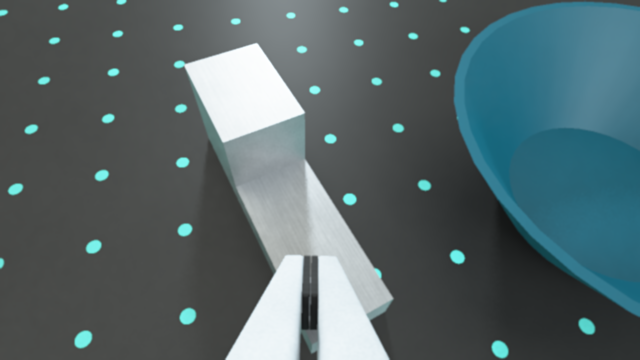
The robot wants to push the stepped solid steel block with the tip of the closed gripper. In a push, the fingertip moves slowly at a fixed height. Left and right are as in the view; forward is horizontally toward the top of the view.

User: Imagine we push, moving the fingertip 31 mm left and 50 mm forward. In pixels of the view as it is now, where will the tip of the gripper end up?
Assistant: (232, 143)

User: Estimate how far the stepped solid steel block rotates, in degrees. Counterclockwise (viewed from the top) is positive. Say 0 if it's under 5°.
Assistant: -16

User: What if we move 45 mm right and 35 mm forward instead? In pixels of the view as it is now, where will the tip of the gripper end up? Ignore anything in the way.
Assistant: (435, 179)

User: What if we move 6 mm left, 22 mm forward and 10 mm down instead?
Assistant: (295, 221)

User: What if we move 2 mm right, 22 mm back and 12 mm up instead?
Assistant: (316, 339)

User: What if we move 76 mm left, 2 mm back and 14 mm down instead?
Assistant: (82, 290)

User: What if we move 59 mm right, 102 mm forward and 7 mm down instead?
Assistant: (434, 73)
